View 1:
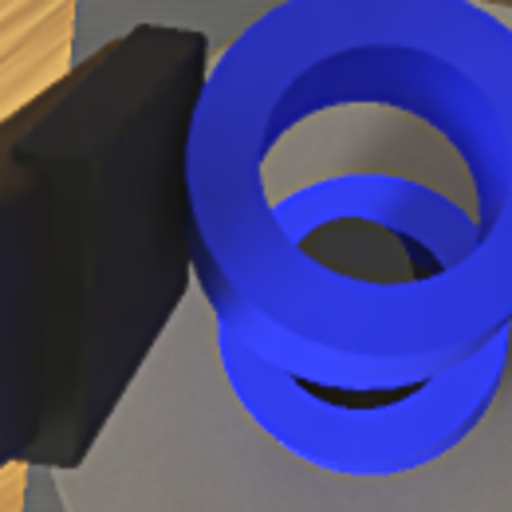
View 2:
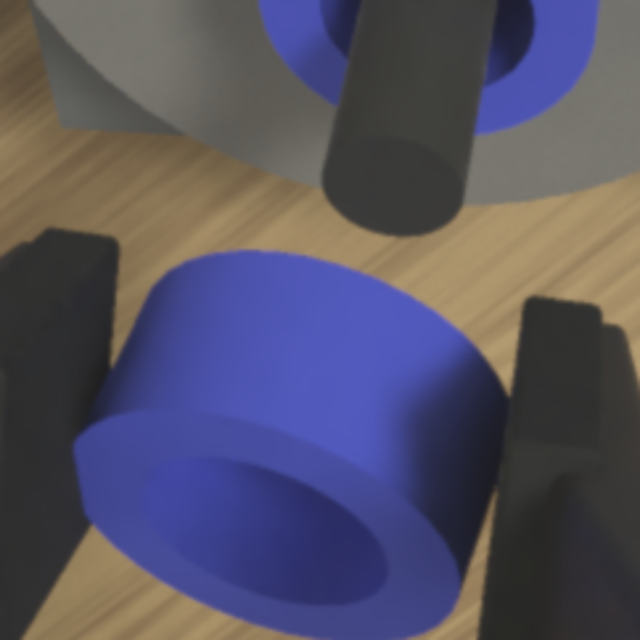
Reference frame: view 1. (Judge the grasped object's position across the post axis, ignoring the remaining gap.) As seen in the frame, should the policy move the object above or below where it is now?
Below
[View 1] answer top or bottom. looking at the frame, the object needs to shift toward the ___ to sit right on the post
bottom
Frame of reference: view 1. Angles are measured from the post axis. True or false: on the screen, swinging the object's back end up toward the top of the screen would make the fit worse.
True
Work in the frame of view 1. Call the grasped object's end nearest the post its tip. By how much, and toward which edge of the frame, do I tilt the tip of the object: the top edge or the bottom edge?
3° toward the top edge
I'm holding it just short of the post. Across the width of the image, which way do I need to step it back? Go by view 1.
To the left.
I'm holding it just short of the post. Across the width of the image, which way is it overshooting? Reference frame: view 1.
To the right.
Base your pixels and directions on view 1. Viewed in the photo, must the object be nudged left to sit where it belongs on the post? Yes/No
Yes
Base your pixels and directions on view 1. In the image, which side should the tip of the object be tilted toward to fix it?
Right
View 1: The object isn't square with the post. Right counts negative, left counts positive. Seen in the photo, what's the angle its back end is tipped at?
-10°
